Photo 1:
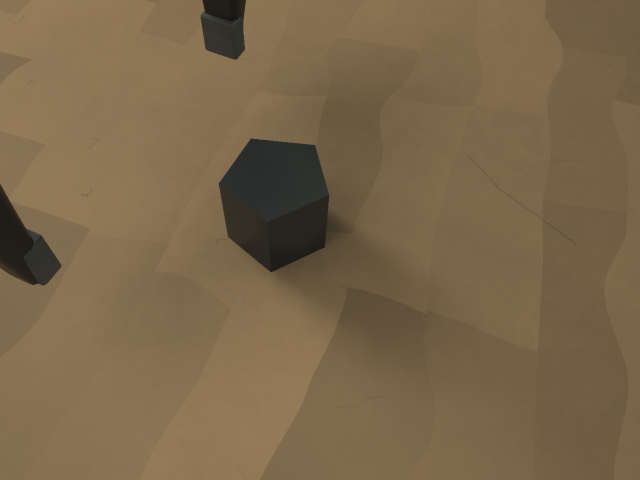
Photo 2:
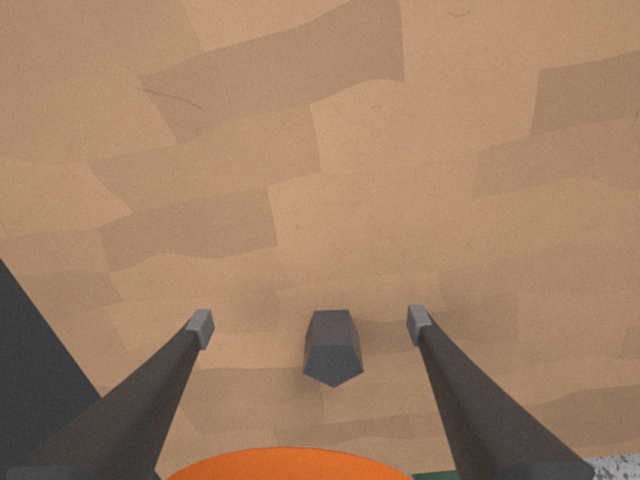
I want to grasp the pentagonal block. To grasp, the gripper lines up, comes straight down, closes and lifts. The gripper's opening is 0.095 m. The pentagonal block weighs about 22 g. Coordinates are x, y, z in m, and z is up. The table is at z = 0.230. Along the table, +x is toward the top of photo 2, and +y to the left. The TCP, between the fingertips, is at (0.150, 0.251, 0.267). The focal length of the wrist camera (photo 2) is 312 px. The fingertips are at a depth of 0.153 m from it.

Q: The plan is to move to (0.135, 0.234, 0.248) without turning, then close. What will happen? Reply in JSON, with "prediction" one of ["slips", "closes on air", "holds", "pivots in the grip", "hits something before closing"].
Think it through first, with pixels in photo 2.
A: Open fingertips: (257, 316) and (425, 313)
Their height above the table: 0.018 m
Way in: clear.
Between the pads: nothing. They close 0.005 m to the side of it.
Answer: {"prediction": "closes on air"}

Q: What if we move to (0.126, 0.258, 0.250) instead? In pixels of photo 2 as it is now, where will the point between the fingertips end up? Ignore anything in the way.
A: (298, 331)

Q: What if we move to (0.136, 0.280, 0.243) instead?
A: (262, 308)
